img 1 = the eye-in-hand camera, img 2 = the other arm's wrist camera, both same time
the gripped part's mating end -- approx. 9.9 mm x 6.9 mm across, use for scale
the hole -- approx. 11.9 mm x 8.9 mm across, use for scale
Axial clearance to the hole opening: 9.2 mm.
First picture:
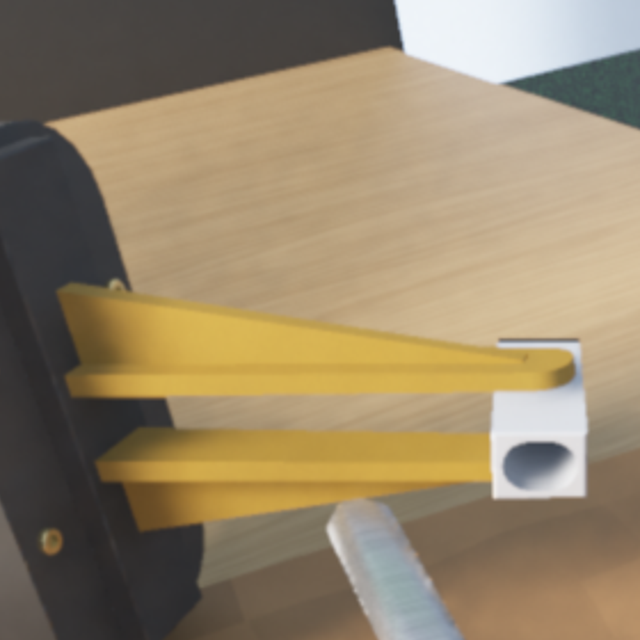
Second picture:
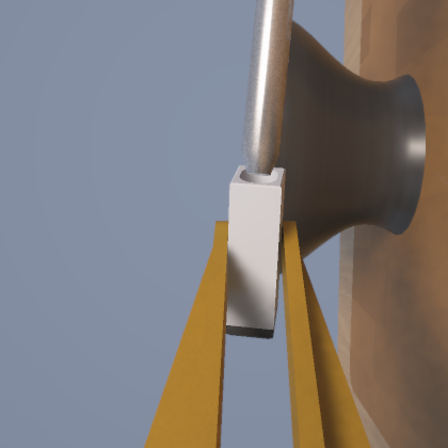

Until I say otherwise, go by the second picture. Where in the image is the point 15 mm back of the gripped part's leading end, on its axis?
(266, 93)

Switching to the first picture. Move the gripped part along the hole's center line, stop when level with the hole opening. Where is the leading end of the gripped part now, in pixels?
(361, 482)

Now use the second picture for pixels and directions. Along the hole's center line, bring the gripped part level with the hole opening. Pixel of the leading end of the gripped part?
(256, 221)

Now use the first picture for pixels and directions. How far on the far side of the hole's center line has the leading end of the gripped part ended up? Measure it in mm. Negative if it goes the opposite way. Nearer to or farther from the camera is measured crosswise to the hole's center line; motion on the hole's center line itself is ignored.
+6.8

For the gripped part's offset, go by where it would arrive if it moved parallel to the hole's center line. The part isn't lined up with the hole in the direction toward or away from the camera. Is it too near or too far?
Too far

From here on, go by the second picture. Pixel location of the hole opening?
(259, 175)

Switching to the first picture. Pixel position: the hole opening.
(539, 466)

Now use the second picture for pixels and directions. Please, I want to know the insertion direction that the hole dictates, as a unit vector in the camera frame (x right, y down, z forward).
[-0.04, 0.96, 0.26]

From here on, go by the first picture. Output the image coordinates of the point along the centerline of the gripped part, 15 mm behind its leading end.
(381, 562)

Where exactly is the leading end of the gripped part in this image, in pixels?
(354, 511)

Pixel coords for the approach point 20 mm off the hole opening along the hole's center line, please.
(540, 532)

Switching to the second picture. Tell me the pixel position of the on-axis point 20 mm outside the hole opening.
(263, 90)

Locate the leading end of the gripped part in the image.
(258, 174)
